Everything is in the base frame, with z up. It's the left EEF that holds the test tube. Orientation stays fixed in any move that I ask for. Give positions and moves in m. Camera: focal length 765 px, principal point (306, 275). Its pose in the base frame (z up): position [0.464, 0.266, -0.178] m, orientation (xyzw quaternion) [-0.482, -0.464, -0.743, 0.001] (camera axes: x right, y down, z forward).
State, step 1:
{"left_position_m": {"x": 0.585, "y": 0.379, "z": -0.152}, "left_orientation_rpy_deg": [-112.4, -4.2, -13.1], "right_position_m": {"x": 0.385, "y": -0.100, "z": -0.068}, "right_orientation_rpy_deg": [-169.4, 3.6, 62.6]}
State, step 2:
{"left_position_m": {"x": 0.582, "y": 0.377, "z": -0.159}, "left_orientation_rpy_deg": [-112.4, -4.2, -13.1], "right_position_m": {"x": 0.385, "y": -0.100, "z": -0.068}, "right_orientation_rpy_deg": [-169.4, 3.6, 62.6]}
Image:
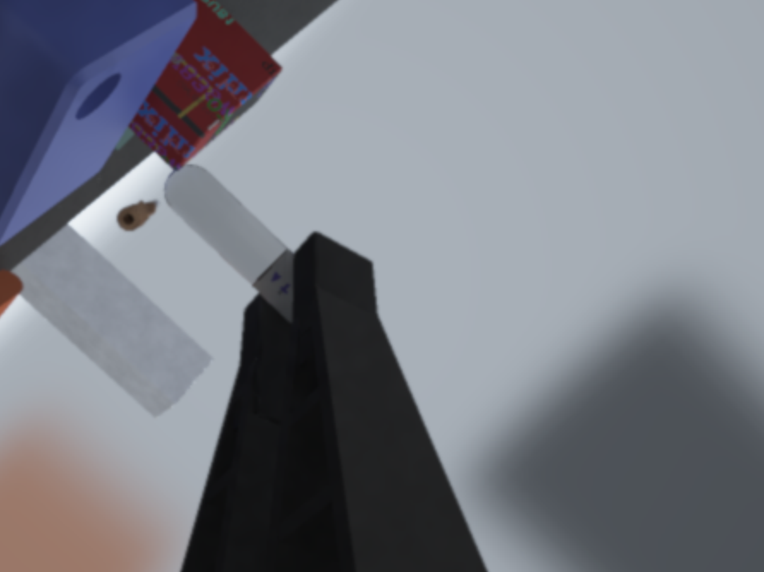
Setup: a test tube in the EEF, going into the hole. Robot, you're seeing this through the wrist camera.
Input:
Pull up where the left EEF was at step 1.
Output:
{"x": 0.585, "y": 0.379, "z": -0.152}
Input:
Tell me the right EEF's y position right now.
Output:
-0.100
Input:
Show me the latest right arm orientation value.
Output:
[-169.4, 3.6, 62.6]
